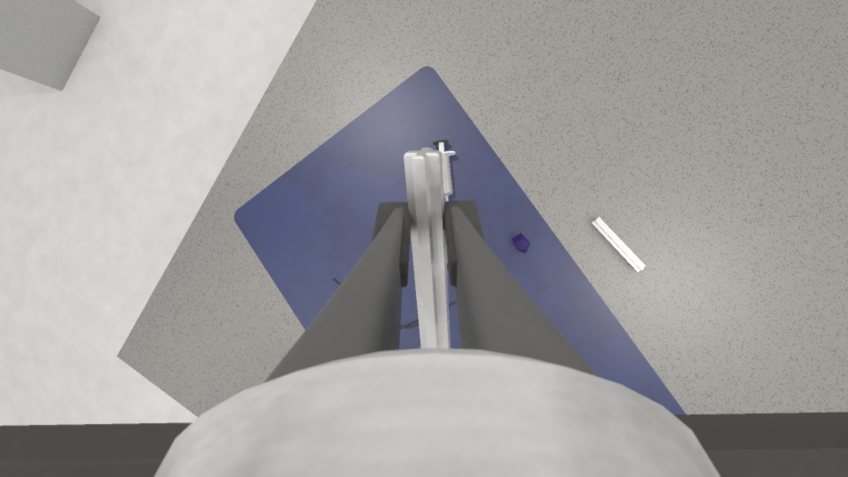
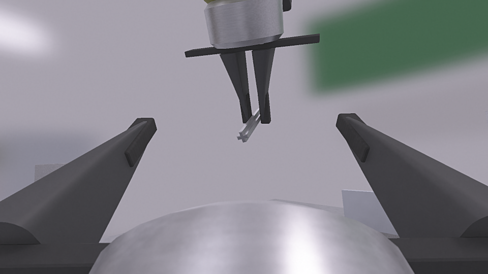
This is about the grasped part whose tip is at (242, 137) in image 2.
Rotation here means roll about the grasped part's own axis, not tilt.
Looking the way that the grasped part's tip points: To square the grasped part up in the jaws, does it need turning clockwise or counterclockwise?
counterclockwise
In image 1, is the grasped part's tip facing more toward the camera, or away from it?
away
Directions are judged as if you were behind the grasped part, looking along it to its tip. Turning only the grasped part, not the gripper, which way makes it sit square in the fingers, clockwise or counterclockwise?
counterclockwise
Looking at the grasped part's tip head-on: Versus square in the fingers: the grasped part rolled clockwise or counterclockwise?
counterclockwise
